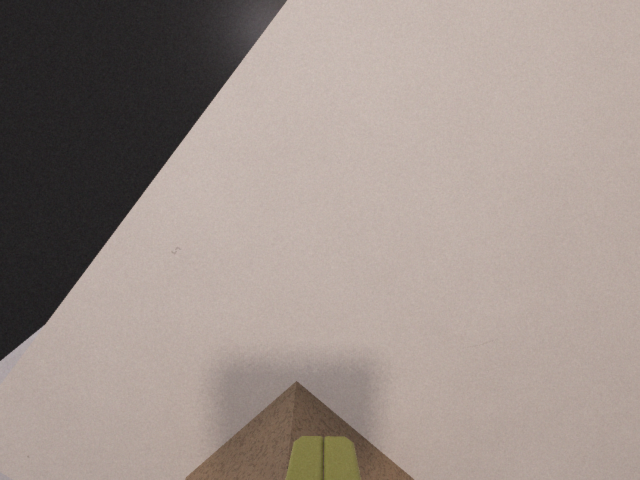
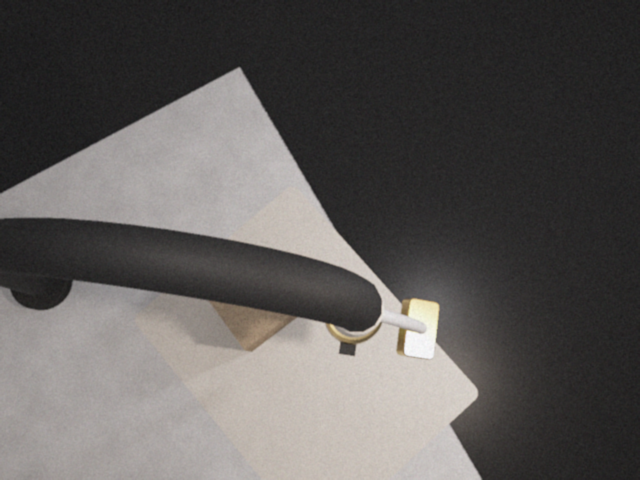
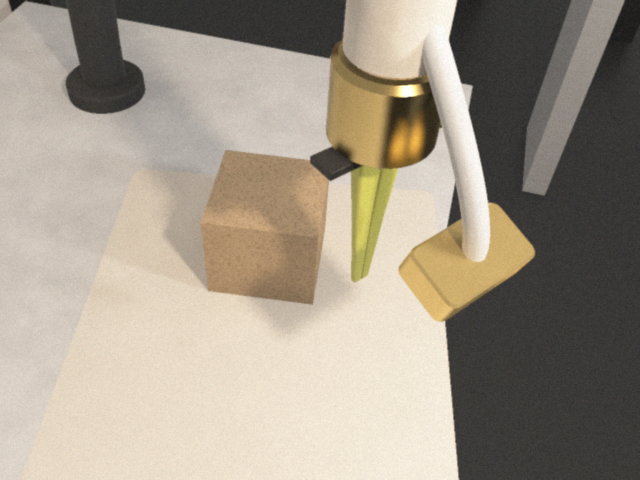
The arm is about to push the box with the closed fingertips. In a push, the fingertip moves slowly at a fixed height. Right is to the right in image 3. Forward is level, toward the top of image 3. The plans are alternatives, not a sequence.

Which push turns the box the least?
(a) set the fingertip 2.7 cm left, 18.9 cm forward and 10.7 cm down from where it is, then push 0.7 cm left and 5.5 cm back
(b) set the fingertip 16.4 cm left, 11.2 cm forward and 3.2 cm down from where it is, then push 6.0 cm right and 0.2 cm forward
(b)
